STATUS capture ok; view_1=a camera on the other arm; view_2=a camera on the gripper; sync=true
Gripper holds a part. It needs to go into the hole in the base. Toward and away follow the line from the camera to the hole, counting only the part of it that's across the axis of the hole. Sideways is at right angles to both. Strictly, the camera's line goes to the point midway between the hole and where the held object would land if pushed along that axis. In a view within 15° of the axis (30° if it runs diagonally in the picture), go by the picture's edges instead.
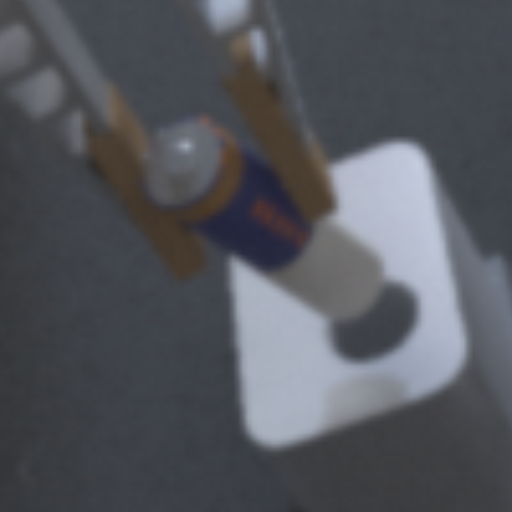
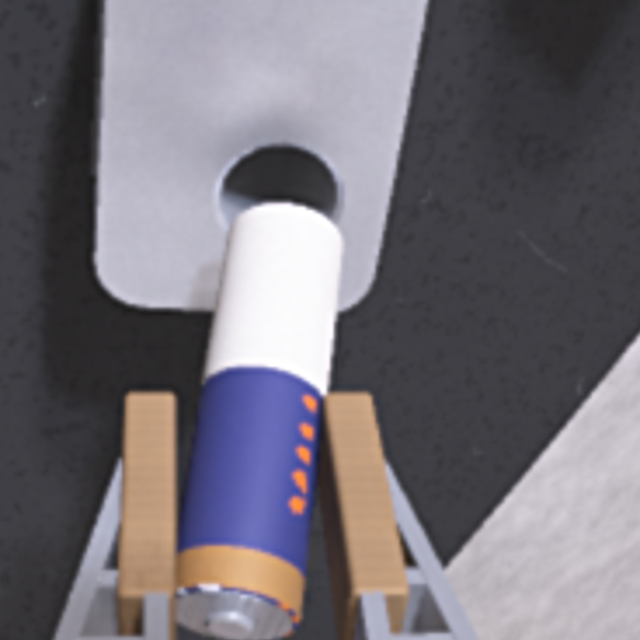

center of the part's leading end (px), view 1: (346, 279)
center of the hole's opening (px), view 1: (371, 321)
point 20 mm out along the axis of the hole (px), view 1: (323, 243)
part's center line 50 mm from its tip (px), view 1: (181, 162)
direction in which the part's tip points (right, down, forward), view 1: [0.50, 0.41, 0.76]
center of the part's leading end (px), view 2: (285, 239)
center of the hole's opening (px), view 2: (279, 200)
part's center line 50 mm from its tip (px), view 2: (230, 618)
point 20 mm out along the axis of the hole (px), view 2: (291, 290)
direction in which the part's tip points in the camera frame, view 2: [0.16, -0.85, 0.50]
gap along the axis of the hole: 10.3 mm
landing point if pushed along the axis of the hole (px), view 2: (279, 195)
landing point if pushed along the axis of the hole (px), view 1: (370, 318)
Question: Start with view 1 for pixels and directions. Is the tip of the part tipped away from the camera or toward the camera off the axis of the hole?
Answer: away
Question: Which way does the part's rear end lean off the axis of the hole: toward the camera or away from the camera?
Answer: toward
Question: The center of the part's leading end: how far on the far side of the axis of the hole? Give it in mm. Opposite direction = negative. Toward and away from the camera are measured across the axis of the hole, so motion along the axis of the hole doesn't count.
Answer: 0.6
